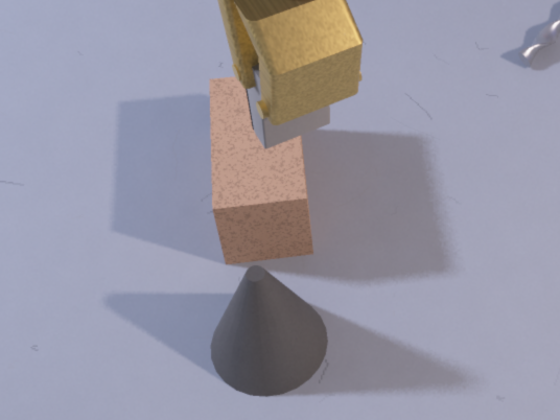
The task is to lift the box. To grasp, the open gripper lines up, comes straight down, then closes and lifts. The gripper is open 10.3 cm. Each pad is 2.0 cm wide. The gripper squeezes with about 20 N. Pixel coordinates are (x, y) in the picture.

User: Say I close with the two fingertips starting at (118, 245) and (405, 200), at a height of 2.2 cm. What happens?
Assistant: It's held firmly, and lifts cleanly.
